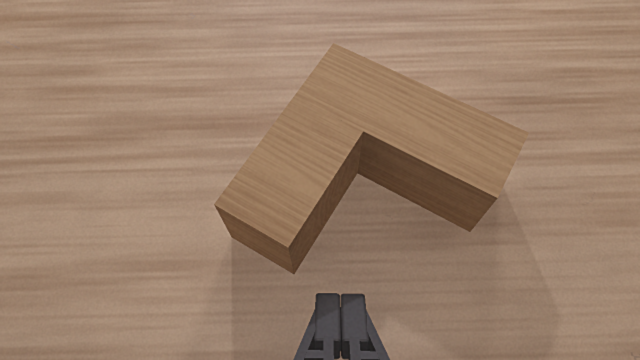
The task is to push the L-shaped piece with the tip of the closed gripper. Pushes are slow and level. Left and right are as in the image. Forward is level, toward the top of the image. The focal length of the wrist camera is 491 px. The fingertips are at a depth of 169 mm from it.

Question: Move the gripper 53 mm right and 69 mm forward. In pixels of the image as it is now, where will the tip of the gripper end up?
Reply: (467, 128)

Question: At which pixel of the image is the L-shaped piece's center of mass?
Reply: (361, 156)

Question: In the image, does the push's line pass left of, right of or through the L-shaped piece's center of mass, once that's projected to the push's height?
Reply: Right of it

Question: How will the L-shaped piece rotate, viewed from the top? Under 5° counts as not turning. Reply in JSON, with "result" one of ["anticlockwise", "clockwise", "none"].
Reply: {"result": "anticlockwise"}
